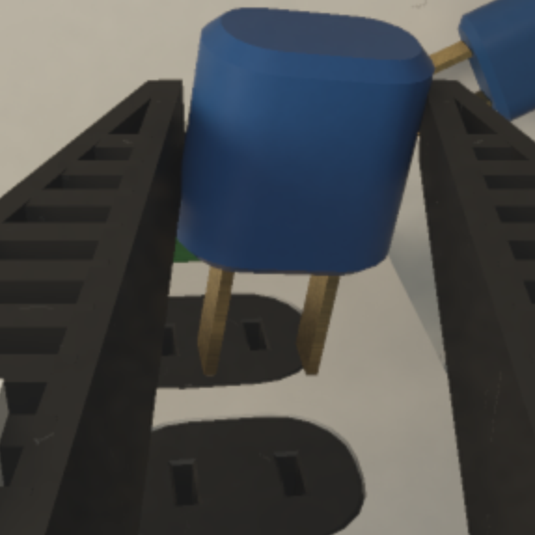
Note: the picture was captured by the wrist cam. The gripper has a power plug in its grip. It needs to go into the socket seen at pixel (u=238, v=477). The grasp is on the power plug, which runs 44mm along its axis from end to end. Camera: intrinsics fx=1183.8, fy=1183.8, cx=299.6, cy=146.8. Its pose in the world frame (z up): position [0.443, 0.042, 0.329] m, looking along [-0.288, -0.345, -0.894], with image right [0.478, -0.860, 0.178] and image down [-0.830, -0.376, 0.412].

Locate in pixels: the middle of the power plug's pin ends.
(256, 361)
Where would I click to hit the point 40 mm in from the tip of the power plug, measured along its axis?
(315, 69)
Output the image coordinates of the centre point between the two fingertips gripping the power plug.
(302, 118)
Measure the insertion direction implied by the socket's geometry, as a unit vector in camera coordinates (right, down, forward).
[-0.05, 0.91, 0.41]
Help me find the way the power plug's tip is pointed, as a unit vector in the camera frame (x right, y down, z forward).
[-0.18, 0.87, 0.45]
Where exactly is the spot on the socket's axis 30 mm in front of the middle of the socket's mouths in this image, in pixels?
(245, 256)
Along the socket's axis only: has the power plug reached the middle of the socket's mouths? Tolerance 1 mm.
No
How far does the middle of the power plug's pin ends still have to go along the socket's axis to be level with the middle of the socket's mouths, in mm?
9.1 mm
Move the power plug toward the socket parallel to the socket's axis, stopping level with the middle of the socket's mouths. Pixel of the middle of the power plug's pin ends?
(254, 420)
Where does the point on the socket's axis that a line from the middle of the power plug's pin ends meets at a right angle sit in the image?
(240, 414)
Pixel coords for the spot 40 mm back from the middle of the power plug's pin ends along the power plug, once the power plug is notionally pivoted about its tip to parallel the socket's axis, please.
(268, 56)
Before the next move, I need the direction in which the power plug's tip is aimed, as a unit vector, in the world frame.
[-0.94, -0.33, -0.08]
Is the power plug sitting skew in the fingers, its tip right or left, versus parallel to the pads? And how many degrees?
Left, 10 deg
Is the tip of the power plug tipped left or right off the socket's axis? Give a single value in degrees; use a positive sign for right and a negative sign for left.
-7
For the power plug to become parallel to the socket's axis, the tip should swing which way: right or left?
Right
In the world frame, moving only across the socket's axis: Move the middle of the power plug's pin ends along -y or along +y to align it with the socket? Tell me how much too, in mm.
+y, 3.0 mm
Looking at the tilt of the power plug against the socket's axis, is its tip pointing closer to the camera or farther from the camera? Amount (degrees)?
Farther, 3 deg
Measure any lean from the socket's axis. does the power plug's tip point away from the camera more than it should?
yes
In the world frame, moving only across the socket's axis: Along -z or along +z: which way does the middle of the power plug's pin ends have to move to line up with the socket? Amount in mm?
+z, 10.5 mm
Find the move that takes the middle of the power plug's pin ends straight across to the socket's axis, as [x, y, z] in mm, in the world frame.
[-1.5, 3.0, 10.5]
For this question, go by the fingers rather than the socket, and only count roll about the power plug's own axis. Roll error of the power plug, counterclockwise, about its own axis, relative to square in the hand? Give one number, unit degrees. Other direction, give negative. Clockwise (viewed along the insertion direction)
12
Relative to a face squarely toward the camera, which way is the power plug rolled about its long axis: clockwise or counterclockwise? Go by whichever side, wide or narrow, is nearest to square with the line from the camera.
Counterclockwise
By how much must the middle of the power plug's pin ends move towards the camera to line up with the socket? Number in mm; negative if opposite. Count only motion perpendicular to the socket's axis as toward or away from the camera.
10.9
